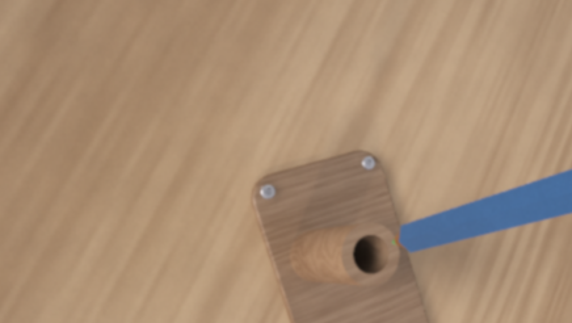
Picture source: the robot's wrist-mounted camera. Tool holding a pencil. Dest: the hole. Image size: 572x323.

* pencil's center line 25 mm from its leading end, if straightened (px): (444, 239)
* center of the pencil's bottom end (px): (393, 242)
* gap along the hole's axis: 14.6 mm
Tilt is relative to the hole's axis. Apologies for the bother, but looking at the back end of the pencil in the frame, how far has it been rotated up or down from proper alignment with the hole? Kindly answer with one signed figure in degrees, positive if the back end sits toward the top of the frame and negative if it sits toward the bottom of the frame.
+6°
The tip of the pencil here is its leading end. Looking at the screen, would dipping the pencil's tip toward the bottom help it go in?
No
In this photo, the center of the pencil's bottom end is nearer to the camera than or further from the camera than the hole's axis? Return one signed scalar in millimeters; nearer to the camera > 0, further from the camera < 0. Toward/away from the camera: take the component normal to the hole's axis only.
0.2
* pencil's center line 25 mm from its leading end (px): (443, 227)
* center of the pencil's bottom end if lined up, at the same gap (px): (395, 253)
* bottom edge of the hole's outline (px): (372, 273)
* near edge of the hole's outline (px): (353, 255)
